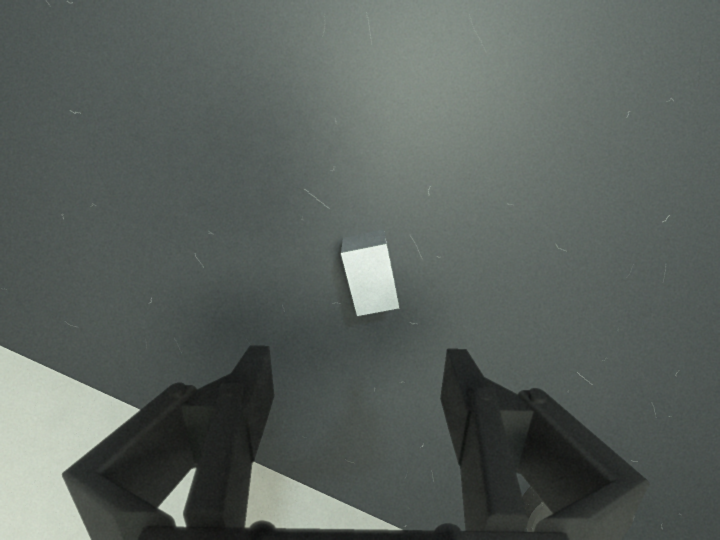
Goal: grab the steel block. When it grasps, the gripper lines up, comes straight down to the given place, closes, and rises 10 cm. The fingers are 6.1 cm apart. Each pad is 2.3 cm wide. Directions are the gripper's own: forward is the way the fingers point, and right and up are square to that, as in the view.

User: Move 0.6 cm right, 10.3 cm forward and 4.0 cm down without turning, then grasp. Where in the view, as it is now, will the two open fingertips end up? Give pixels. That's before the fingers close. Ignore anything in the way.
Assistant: (321, 316) and (415, 317)

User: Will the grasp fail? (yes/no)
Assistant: yes
